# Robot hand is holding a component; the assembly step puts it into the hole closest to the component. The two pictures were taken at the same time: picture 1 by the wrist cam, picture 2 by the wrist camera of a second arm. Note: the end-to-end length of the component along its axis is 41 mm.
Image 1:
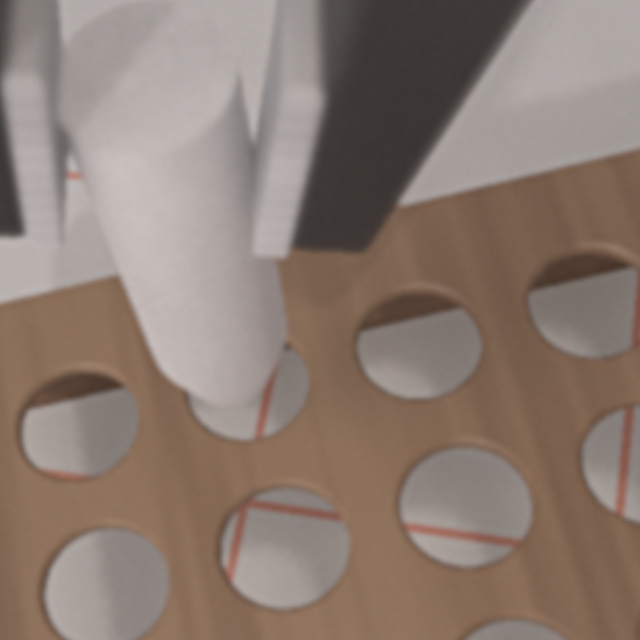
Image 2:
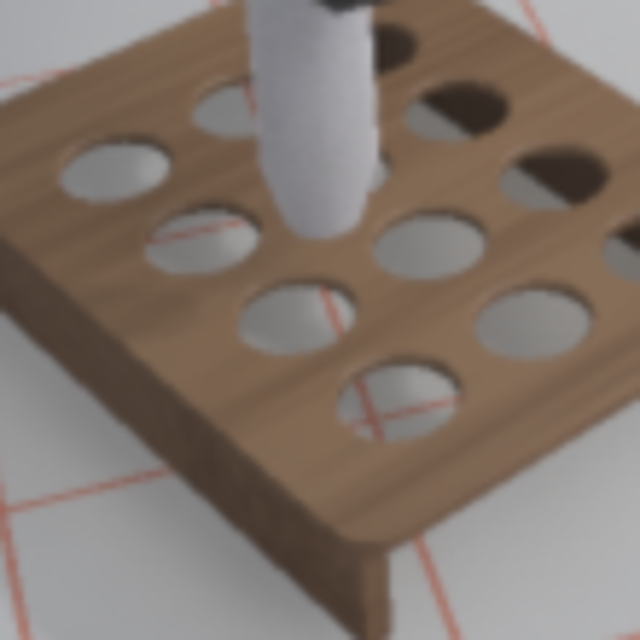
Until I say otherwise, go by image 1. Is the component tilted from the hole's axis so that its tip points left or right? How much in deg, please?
0°
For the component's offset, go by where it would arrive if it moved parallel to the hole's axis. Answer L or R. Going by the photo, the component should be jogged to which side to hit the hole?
R
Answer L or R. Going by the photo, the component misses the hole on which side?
L
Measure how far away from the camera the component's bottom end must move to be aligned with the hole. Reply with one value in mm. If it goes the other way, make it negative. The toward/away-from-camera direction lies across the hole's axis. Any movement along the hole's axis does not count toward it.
3.5
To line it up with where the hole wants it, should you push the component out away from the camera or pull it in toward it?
Push out
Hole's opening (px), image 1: (247, 381)
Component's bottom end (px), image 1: (229, 366)
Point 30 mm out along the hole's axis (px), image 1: (202, 217)
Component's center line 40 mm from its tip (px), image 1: (146, 87)
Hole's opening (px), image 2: (295, 312)
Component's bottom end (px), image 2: (323, 214)
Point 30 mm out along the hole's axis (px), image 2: (274, 66)
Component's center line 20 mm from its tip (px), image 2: (311, 48)
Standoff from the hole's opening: 11.1 mm
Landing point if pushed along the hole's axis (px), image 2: (330, 301)
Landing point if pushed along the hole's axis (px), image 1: (243, 416)
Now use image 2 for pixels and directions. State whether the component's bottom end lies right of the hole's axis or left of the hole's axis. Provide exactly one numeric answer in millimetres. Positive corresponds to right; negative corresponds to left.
3.6
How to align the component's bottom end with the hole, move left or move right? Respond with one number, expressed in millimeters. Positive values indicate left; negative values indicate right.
3.6
